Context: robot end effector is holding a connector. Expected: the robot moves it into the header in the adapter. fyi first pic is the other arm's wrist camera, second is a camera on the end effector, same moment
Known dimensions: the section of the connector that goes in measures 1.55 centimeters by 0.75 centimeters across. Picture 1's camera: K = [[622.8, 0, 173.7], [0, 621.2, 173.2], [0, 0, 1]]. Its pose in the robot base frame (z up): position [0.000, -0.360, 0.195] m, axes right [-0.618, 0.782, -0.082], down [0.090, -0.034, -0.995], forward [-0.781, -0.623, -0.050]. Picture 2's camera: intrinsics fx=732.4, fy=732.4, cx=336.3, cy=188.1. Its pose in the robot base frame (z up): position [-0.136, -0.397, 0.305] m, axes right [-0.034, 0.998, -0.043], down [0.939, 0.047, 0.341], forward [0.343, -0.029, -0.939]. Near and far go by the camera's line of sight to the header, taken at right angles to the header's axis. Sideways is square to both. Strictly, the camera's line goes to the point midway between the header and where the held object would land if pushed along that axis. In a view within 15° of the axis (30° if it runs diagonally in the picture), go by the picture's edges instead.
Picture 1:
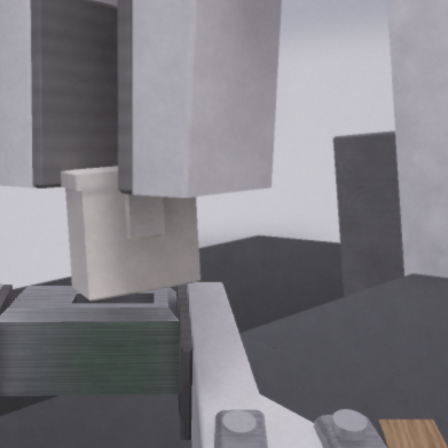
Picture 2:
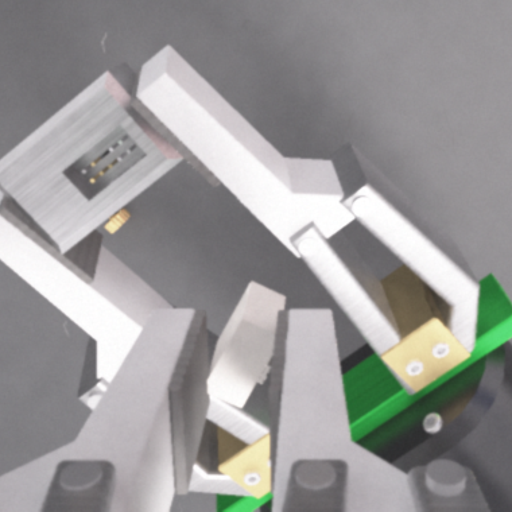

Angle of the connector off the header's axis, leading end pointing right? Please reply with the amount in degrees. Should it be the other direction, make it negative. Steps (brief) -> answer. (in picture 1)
Leading end at (136, 285)
10 mm back along its center line: (131, 211)
If it were straight, that would be at (136, 211)
The difference has a component of 4.3 px left
At about 7.54 px/mm, that's 4.3 / 7.54 = 0.6 mm
Its tail end leans asin(0.6 / 10) = 3° that way, so its leading end points right
Final answer: 3

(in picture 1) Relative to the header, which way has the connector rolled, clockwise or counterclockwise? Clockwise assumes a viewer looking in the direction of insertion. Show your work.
Across its leading end, its midline runs from (80, 295) to (188, 276)
Matched to the header, that would run from (78, 289) to (194, 282)
So it's rolled about 24° counterclockwise
Final answer: Counterclockwise

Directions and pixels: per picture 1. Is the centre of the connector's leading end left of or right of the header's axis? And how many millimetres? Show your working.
Leading end at (136, 285), header at (114, 298)
Gap along the axis ≈ 12.0 mm
Pushed straight in, it lands at (136, 373)
Its miss has a component of 21.2 px right
Scale that way ≈ 5.98 px/mm
Offset = 21.2 / 5.98 = 3.5 mm
Final answer: Right, 3.5 mm

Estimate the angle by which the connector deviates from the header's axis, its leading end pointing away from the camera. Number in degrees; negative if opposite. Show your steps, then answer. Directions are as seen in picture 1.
If it were straight, the connector would be seen about 77° from end-on
It's seen about 75° from end-on
Its tail end leans 77 - 75 = 2° toward the camera, so its leading end points away from the camera
Final answer: 2

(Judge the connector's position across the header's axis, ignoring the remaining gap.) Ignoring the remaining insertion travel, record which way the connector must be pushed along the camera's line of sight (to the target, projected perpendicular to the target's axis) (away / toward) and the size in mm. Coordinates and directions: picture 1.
Away, 41.5 mm

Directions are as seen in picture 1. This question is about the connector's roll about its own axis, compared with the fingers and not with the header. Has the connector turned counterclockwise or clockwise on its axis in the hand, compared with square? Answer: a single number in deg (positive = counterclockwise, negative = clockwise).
-27
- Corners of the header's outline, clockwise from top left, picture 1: (76, 293), (154, 293), (154, 303), (71, 303)
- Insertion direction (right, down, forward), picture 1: [0.00, 1.00, 0.05]
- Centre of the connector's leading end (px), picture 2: (251, 318)
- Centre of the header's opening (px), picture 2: (104, 163)
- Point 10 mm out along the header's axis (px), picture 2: (89, 177)
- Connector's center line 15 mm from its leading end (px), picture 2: (242, 361)
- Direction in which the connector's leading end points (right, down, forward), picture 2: [0.00, -0.35, 0.94]
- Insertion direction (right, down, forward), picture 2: [-0.02, -0.29, 0.96]
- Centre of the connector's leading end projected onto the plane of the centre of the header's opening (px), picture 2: (256, 292)

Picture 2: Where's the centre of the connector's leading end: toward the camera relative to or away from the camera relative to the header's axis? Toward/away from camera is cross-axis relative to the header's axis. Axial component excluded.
Away

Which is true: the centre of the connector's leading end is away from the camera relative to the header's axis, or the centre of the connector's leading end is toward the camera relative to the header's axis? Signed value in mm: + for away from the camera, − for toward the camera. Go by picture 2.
11.1
